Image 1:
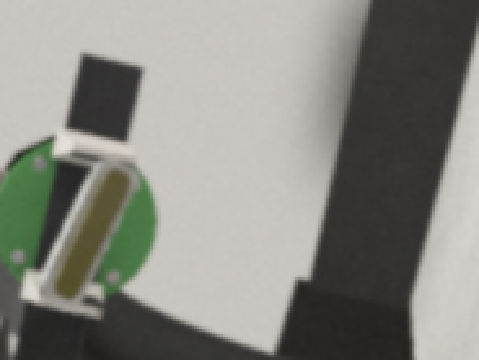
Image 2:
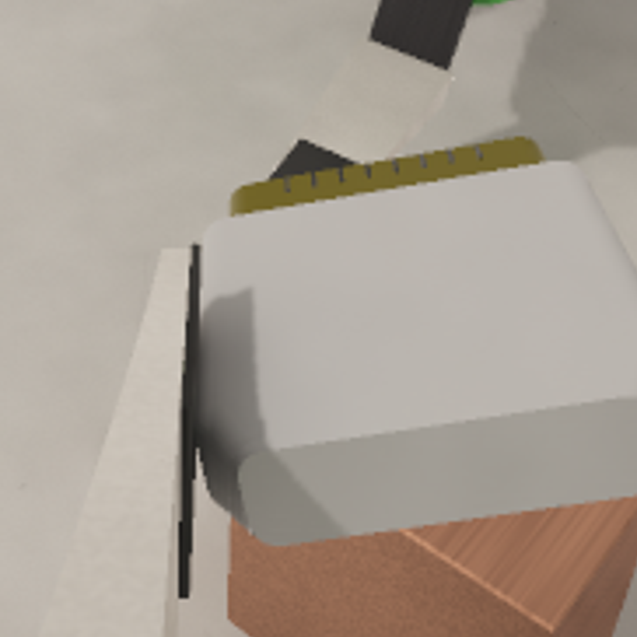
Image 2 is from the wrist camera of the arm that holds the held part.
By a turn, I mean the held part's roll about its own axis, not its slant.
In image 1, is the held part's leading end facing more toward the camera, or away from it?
toward

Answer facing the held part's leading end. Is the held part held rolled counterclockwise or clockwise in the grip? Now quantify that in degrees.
clockwise, 13°

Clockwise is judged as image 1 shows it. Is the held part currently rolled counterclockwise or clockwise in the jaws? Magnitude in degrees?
clockwise, 13°
